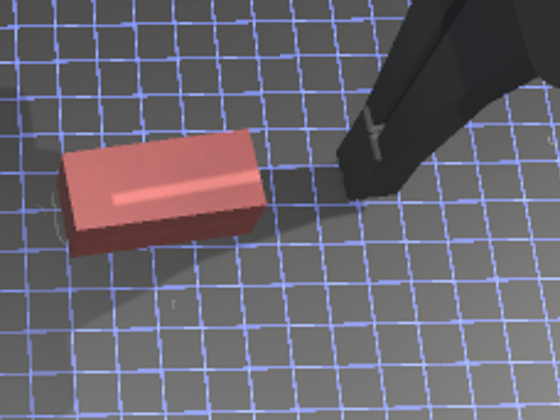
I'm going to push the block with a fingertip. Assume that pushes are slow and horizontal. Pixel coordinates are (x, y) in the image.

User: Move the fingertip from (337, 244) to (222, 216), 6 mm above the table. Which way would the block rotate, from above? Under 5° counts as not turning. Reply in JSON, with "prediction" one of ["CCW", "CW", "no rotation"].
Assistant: {"prediction": "no rotation"}
